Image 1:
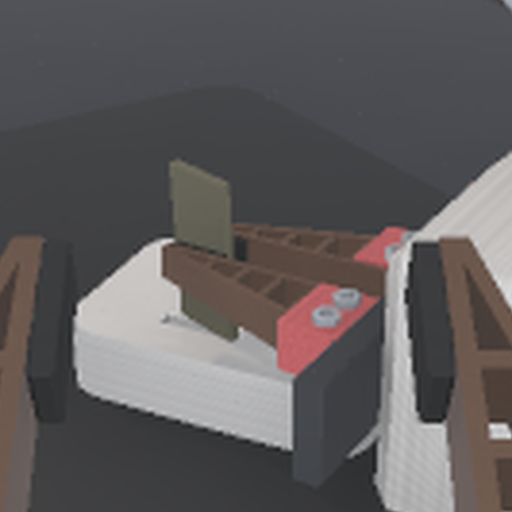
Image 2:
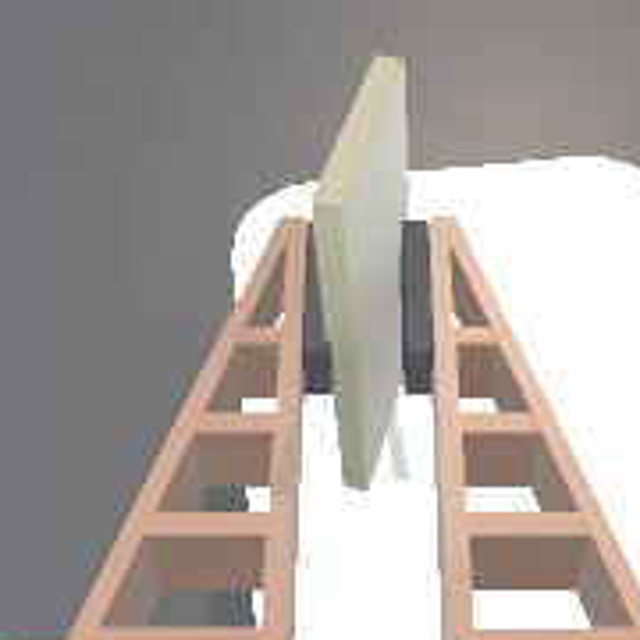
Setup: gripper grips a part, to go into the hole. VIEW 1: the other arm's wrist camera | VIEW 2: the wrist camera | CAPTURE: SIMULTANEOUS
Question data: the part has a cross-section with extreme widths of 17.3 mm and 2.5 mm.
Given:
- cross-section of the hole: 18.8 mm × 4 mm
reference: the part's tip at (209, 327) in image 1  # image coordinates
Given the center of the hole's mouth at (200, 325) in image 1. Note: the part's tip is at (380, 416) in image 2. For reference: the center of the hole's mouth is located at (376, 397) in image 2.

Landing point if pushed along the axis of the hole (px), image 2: (380, 417)
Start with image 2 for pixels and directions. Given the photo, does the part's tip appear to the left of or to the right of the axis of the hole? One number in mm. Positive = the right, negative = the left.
0.4
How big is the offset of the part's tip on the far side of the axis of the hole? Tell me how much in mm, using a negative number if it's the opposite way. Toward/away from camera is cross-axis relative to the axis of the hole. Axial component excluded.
-2.4
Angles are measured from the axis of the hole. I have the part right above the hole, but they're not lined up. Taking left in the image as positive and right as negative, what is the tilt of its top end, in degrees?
2.6°
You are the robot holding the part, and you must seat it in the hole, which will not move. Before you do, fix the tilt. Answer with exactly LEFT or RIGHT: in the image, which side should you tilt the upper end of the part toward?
RIGHT
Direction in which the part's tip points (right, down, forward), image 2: [0.05, 0.73, 0.68]
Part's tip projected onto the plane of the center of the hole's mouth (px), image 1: (209, 328)
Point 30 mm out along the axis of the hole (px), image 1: (197, 208)
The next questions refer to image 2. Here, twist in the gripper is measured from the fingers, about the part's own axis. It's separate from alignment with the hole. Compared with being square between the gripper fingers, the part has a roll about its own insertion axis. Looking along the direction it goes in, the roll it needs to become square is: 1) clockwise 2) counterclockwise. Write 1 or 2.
2
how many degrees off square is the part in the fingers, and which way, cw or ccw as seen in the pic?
16.1° cw
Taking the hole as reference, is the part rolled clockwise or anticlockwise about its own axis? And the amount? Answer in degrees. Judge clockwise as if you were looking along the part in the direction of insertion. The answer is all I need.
Clockwise, 23.5 deg
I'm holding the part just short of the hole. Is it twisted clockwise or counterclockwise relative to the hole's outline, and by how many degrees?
Clockwise, 23.5 degrees.
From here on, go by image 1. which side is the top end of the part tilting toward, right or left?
left
